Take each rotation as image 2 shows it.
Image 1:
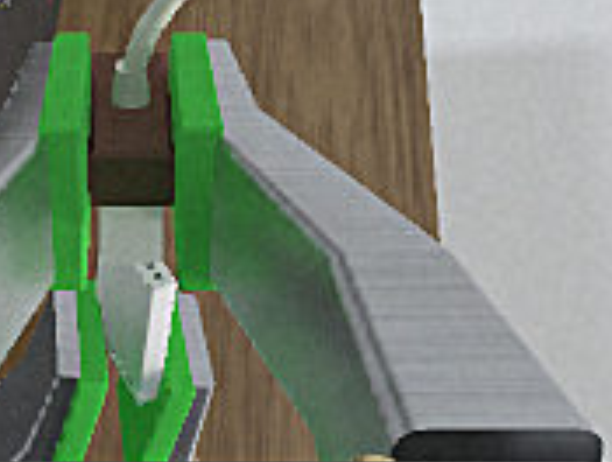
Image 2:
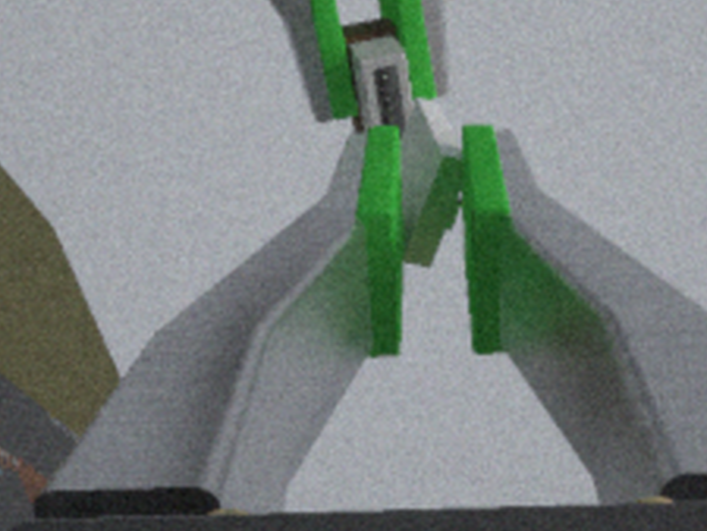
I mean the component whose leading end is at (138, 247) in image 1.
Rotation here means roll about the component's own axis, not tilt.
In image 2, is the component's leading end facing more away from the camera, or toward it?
away
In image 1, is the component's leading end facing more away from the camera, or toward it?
toward
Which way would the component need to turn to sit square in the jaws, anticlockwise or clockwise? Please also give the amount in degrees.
anticlockwise, 21°
